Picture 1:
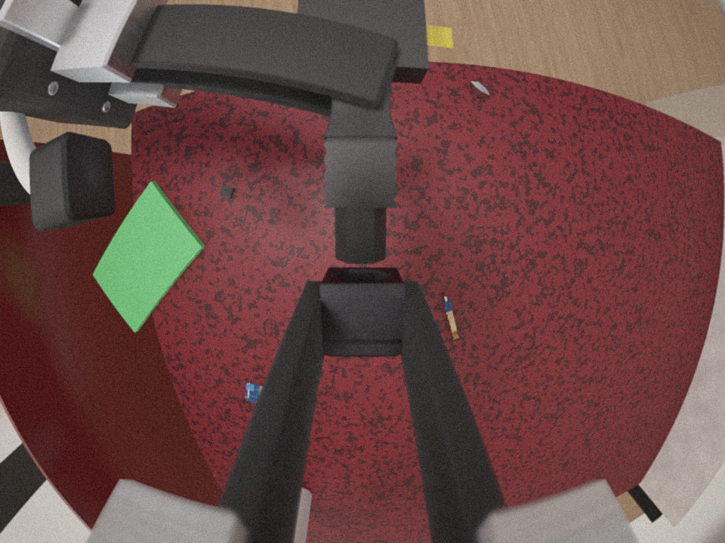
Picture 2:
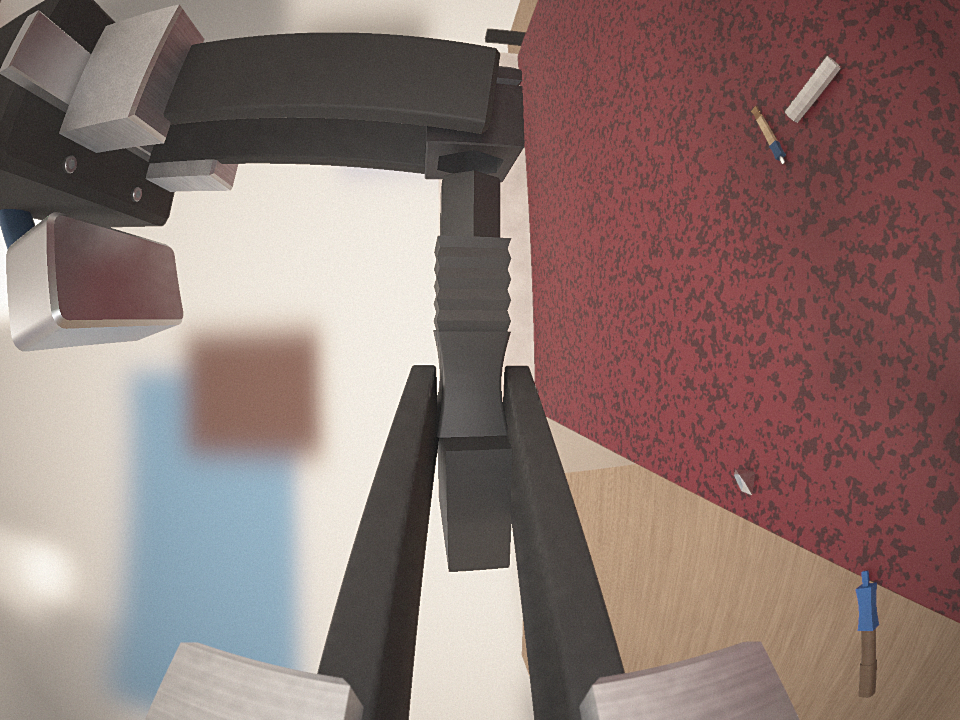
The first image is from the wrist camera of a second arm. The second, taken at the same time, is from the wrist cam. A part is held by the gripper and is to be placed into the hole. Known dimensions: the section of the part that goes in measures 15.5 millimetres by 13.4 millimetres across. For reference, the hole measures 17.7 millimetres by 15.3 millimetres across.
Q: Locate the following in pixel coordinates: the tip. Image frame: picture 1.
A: (360,259)
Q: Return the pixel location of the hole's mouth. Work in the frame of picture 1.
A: (362,274)
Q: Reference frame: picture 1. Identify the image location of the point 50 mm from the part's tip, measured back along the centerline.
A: (360,98)
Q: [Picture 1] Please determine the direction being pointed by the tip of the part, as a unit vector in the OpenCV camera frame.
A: [0.00, 0.97, 0.24]
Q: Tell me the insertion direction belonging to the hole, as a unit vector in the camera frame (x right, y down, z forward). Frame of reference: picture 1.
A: [0.00, 0.97, 0.23]
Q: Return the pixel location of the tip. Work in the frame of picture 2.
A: (469,181)
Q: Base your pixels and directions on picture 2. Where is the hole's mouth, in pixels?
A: (469,164)
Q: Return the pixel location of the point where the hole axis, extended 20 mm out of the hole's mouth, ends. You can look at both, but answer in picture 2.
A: (469,242)
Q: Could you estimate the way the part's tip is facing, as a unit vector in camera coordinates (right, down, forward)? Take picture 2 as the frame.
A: [0.01, -1.00, -0.09]
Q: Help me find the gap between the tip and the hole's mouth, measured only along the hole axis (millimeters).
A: 4.8 mm
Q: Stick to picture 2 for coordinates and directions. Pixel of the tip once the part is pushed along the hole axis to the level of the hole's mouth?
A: (469,163)
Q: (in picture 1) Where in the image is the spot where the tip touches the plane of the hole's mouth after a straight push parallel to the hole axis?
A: (360,274)
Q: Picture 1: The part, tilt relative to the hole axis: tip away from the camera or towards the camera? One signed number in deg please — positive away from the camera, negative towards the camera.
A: 0
